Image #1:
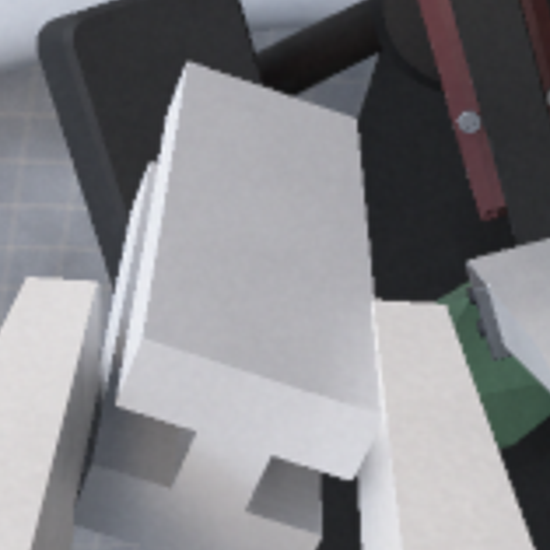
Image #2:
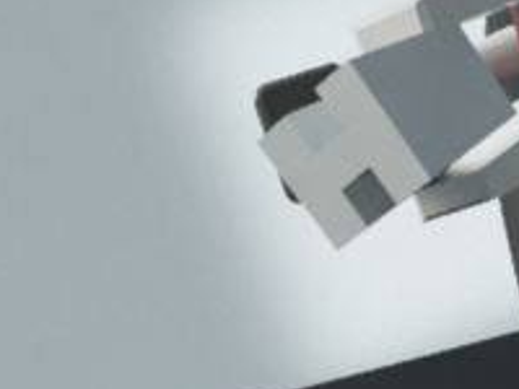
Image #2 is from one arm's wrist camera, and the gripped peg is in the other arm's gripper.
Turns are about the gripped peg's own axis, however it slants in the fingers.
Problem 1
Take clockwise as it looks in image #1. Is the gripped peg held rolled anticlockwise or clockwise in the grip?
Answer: Clockwise
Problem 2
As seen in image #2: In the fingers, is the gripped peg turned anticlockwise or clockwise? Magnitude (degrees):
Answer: Anticlockwise, 17°
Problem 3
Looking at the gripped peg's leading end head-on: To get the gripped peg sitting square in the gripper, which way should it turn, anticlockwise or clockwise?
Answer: Clockwise
